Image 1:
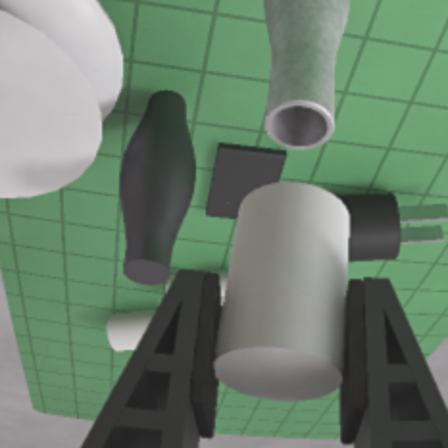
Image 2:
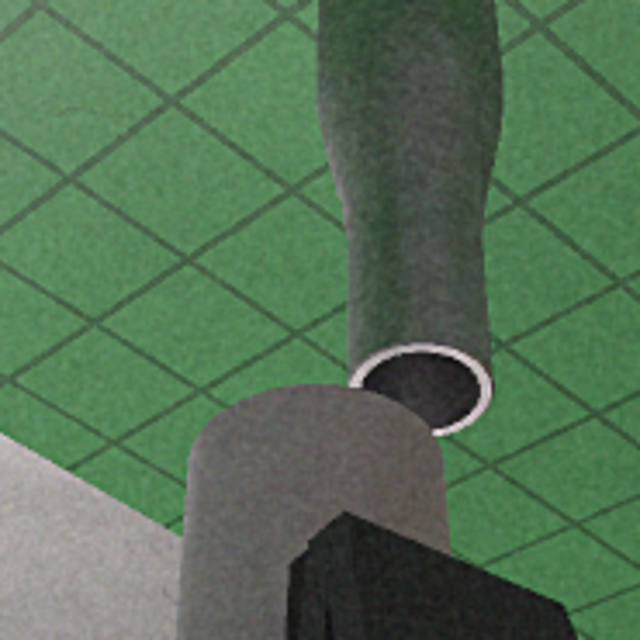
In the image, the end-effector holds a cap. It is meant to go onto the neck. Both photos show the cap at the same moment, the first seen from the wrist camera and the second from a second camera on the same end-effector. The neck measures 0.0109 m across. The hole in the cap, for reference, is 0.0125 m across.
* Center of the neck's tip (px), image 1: (299, 126)
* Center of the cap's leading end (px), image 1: (293, 216)
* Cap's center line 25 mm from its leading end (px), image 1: (278, 362)
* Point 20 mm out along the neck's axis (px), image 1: (292, 229)
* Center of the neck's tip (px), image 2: (420, 392)
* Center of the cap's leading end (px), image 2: (316, 467)
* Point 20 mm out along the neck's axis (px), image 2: (429, 631)
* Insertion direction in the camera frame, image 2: [0.02, -0.65, 0.76]
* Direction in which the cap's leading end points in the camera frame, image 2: [-0.01, -0.63, 0.78]
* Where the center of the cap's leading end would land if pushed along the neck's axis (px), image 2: (319, 346)
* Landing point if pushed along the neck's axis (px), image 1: (297, 164)

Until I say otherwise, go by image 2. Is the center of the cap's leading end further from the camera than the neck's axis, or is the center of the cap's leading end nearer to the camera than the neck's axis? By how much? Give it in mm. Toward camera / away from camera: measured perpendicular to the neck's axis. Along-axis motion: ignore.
Nearer, 5 mm
